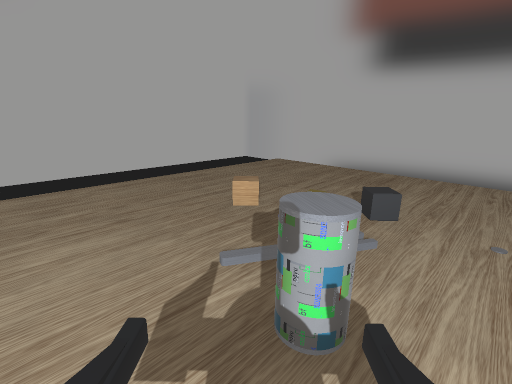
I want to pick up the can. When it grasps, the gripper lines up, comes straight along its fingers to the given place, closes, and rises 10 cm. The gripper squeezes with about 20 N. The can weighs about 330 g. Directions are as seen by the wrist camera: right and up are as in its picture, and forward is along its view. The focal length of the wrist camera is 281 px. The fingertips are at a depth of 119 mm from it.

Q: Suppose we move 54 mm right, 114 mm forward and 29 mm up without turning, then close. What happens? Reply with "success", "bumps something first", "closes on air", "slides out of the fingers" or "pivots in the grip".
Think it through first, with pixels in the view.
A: Open fingertips: [265, 227] and [375, 230]
Their height above the table: 100 mm
Way in: clear.
The fingers overlap it by 28 mm from their tips.
Width at the pads: 64 mm
Once gripped, the pads press on it about 10° from head-on.
Weight: about 330 g
Center of mass: [314, 268]
The pads can hold that.
Answer: success

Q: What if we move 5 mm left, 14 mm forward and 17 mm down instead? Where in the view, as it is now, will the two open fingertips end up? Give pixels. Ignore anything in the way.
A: [147, 352] and [340, 357]

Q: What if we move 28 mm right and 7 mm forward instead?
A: [217, 322] and [420, 327]
